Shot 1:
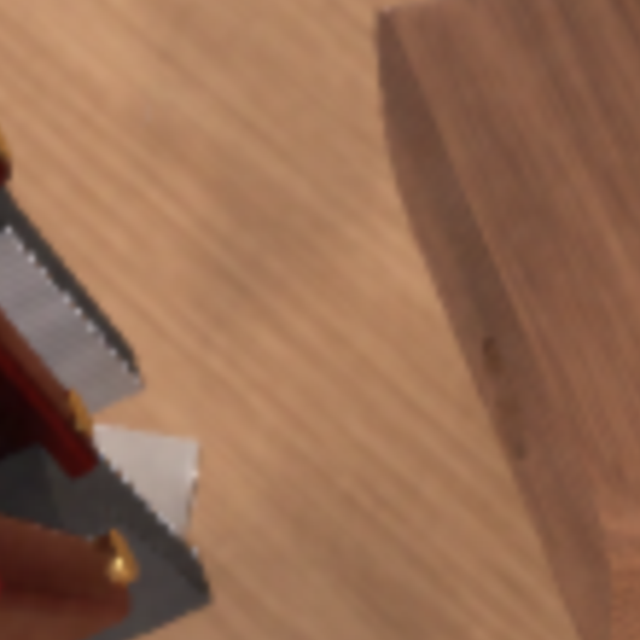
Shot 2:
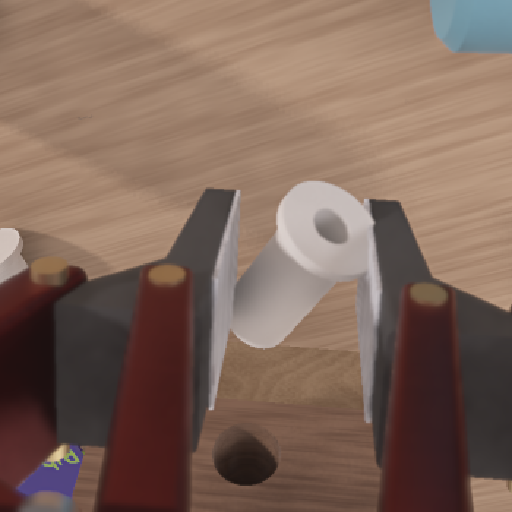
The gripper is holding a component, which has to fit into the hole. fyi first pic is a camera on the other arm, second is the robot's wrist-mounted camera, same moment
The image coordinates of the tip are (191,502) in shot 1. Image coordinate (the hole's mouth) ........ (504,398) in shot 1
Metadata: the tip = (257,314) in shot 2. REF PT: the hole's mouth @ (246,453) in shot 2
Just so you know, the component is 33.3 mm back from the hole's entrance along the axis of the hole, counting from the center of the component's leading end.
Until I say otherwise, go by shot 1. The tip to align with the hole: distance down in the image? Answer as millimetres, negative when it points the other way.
-1.1

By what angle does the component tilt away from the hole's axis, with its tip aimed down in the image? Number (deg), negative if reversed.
25.8

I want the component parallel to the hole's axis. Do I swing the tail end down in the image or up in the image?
Down

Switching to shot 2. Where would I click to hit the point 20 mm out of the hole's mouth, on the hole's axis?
(248,382)

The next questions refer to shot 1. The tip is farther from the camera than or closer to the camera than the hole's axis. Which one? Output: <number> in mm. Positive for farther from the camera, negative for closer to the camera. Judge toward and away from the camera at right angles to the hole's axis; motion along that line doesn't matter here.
3.6

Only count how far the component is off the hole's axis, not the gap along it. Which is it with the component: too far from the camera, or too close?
Too far from the camera, 3.6 mm.

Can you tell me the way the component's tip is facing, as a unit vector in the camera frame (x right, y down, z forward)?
[0.98, 0.16, 0.09]

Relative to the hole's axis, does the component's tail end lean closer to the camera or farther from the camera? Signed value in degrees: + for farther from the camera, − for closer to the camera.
5.0

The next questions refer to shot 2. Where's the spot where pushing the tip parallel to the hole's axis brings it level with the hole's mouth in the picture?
(253,436)

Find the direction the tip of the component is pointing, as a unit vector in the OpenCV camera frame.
[-0.42, 0.67, 0.60]

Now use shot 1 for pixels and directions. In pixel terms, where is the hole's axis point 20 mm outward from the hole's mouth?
(316,453)

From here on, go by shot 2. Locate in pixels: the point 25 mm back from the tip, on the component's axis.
(322,237)

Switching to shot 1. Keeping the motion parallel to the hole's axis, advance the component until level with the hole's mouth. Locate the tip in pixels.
(501,411)

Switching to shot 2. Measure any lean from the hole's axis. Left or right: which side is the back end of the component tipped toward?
Right

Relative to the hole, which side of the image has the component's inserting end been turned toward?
Left

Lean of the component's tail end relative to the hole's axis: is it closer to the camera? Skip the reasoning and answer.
Yes
